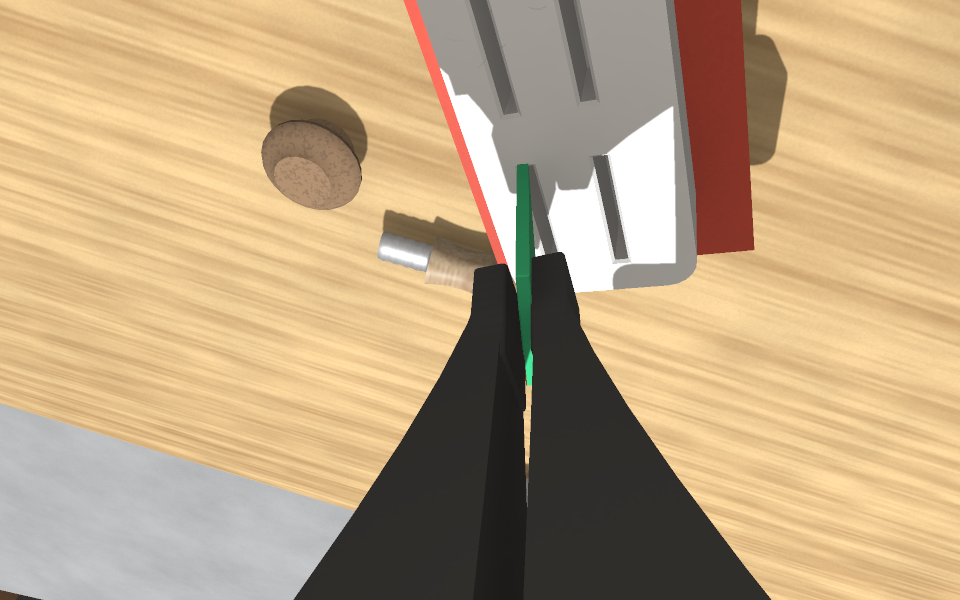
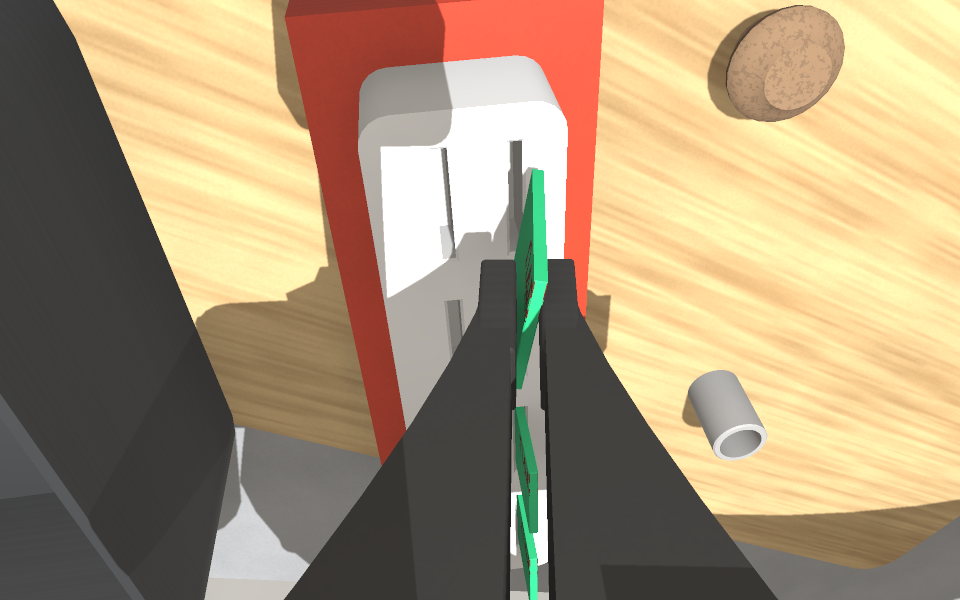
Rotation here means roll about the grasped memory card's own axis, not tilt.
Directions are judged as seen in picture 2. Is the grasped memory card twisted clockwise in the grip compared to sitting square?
yes
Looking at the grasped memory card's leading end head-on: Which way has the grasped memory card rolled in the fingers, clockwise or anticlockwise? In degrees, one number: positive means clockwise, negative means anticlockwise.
-10
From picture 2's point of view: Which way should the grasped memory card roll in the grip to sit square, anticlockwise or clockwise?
anticlockwise
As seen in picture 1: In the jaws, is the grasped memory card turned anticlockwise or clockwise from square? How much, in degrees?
clockwise, 10°
